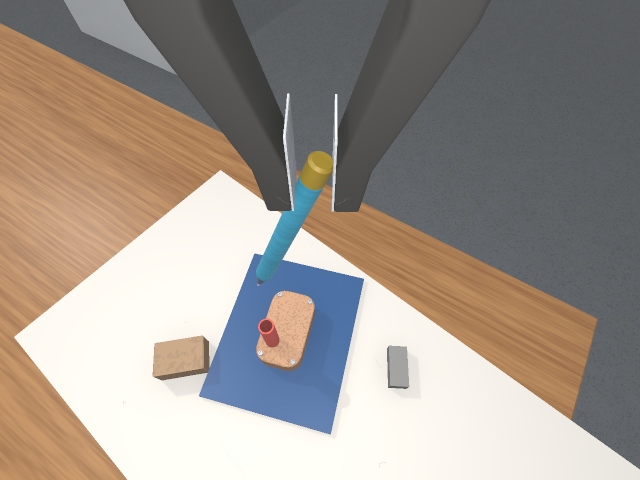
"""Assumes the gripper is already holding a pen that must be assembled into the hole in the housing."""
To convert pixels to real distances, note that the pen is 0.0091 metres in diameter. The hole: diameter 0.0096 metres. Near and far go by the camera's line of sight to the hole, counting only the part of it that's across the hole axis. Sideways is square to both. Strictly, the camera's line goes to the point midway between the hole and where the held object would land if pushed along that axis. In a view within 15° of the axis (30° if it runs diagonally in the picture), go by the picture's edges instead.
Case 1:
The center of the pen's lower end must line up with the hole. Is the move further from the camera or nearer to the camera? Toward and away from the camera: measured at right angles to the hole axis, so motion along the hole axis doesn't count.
Further
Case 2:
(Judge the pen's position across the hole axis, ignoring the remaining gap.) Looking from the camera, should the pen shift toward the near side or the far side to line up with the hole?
Far side
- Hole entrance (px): (266, 326)
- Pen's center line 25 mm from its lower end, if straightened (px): (250, 265)
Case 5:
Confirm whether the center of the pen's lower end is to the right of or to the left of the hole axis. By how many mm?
5 mm right
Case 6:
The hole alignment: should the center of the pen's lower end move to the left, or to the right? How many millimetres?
5 mm left
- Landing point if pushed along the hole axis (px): (274, 327)
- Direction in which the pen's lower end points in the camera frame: [-0.33, 0.46, 0.82]
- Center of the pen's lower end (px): (258, 285)
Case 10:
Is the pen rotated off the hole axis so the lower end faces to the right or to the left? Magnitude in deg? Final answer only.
17 degrees left
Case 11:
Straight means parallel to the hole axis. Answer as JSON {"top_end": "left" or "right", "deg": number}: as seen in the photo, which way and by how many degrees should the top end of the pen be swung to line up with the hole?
{"top_end": "left", "deg": 17}
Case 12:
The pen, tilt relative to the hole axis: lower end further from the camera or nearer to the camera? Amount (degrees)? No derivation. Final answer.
9 degrees further
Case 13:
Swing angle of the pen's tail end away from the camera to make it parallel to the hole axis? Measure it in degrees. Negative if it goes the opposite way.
9
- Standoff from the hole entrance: 82 mm
